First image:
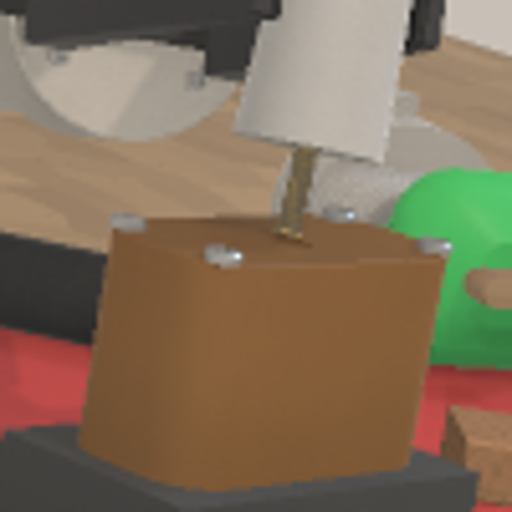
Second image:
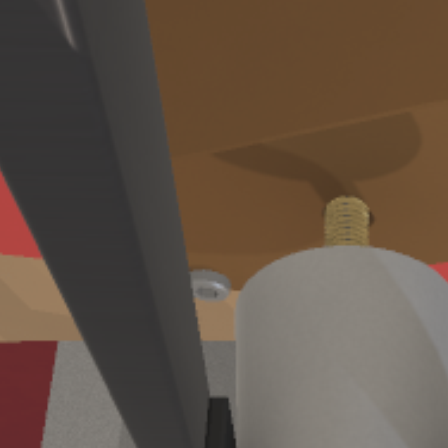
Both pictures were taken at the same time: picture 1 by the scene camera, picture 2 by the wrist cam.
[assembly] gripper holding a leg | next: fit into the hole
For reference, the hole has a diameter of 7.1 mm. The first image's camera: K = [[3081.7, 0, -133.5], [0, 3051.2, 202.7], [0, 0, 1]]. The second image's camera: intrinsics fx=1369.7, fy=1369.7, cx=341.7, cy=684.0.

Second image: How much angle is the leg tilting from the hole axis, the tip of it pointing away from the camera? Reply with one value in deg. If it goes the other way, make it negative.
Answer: 11
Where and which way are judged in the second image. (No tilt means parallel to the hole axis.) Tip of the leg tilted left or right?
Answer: Left
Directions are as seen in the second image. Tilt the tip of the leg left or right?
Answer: Right
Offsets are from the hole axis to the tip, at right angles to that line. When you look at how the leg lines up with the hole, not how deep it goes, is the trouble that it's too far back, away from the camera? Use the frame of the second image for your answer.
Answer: No
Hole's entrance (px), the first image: [292, 241]
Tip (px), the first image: [287, 234]
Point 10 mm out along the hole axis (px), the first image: [301, 191]
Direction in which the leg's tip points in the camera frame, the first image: [-0.22, 0.98, 0.00]
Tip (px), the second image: [346, 209]
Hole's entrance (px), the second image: [347, 217]
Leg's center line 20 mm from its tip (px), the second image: [347, 335]
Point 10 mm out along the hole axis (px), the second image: [339, 284]
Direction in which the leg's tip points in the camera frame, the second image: [0.00, -0.94, 0.34]
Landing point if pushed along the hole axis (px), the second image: [347, 205]
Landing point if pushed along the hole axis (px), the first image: [287, 237]
